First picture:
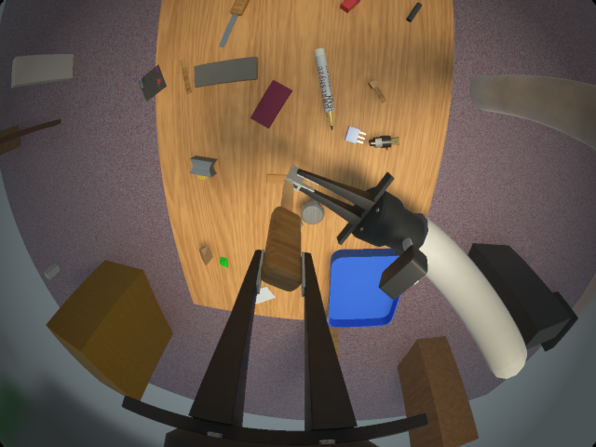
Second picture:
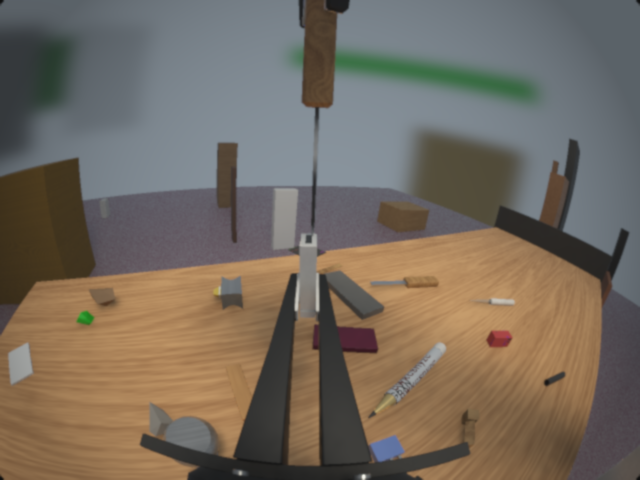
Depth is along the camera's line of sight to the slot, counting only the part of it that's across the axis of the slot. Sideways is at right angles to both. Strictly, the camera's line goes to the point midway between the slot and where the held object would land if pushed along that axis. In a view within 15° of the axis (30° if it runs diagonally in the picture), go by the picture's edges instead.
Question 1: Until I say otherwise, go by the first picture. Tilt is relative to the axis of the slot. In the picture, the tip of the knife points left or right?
left
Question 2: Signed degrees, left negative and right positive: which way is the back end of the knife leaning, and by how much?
+7°
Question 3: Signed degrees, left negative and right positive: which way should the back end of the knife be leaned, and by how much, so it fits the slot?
-7°
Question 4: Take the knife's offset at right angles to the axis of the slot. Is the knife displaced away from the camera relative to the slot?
No
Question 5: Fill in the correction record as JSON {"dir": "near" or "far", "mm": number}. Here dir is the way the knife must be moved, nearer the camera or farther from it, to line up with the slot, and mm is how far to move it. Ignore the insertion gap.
{"dir": "far", "mm": 2.9}
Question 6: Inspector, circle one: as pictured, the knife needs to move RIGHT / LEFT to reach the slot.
Right
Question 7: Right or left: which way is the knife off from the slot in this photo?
It's off to the left.
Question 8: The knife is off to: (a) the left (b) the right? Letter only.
a
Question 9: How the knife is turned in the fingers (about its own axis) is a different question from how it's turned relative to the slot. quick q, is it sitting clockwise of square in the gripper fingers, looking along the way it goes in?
yes
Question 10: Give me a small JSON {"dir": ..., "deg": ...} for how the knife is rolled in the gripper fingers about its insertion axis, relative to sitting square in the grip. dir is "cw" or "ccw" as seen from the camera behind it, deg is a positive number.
{"dir": "cw", "deg": 27}
